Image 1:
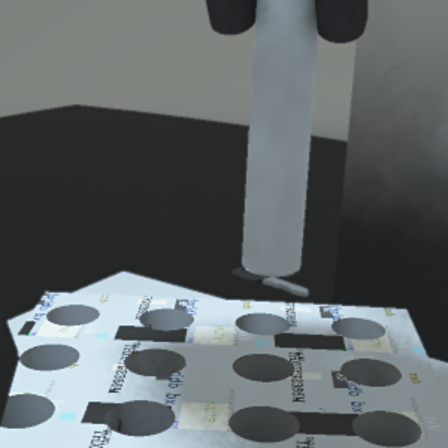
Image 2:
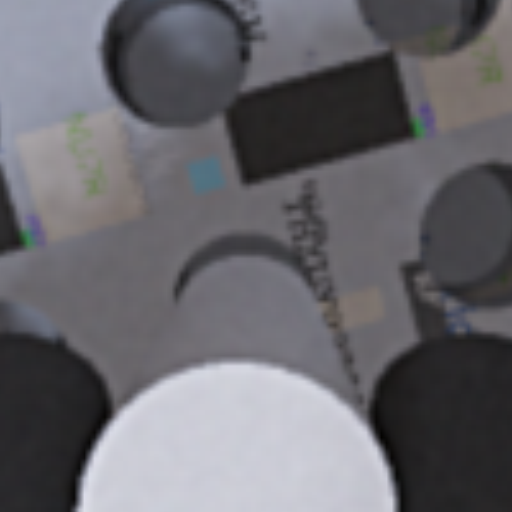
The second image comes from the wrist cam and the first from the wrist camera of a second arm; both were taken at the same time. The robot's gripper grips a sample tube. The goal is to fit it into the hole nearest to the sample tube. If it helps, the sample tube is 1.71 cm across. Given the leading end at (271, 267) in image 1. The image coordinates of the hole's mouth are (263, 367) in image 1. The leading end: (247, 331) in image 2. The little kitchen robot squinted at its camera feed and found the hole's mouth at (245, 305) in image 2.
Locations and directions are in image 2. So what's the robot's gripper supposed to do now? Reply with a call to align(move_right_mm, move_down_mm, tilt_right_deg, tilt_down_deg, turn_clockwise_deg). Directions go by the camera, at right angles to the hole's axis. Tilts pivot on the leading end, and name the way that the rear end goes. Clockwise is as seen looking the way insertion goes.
align(-0.4, 0.1, 0, 0, 0)
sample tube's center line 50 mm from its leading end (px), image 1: (282, 96)
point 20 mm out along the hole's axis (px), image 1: (267, 307)
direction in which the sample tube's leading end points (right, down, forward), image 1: [-0.07, 0.90, 0.43]
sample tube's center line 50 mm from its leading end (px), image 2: (243, 398)
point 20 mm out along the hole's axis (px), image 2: (244, 320)
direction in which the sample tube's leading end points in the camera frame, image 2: [0.00, -0.19, 0.98]
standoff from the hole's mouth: 33 mm
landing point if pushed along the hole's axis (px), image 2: (248, 304)
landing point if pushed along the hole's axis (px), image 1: (264, 367)

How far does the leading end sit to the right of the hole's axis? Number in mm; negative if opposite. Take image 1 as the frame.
0

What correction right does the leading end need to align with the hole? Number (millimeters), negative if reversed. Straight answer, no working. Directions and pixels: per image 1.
0
